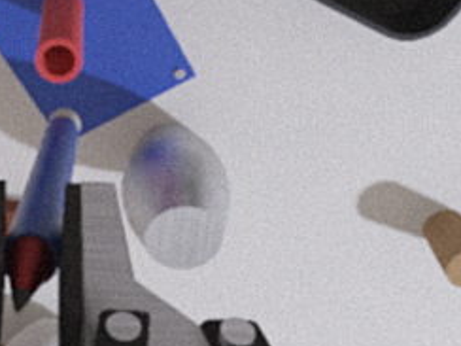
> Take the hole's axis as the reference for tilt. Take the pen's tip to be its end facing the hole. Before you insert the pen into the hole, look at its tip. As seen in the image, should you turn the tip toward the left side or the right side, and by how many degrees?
The left side, 2.6 degrees

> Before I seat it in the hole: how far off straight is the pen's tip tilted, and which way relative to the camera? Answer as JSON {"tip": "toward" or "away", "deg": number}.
{"tip": "away", "deg": 15.2}

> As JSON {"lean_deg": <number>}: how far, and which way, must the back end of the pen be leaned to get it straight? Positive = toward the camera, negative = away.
{"lean_deg": -15.2}

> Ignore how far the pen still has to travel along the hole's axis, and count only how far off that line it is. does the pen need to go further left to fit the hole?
yes

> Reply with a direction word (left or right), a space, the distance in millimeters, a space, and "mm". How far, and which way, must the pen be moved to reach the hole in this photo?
left 3 mm

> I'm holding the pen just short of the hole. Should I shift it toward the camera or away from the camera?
I should shift it toward the camera.

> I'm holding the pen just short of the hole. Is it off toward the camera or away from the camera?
It's off away from the camera.
